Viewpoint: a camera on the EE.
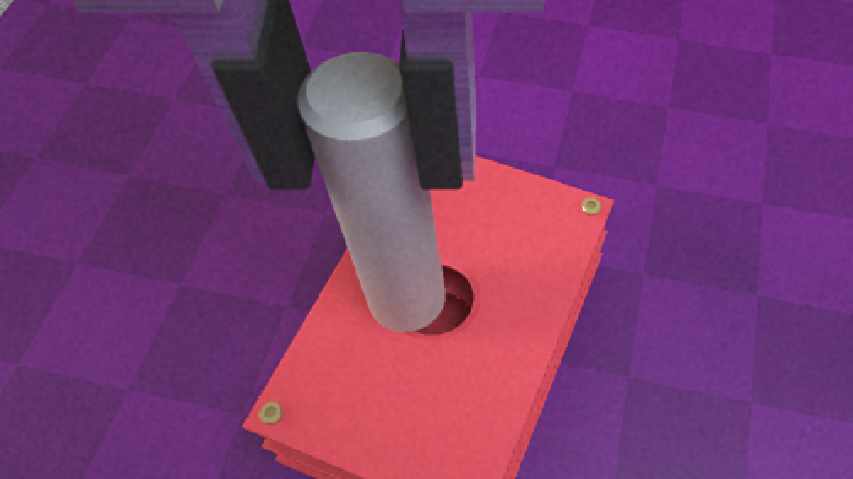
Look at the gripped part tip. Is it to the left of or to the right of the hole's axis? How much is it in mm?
7.0 mm left
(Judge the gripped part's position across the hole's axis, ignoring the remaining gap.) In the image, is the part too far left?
Yes
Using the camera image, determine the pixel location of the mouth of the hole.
(433, 297)
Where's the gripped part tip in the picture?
(407, 300)
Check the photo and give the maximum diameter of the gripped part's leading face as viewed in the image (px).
62
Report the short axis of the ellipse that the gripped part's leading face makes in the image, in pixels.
54
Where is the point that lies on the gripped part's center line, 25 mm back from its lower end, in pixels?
(396, 253)
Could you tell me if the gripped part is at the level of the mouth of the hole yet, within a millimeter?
Yes
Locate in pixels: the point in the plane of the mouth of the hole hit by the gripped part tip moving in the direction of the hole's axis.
(407, 300)
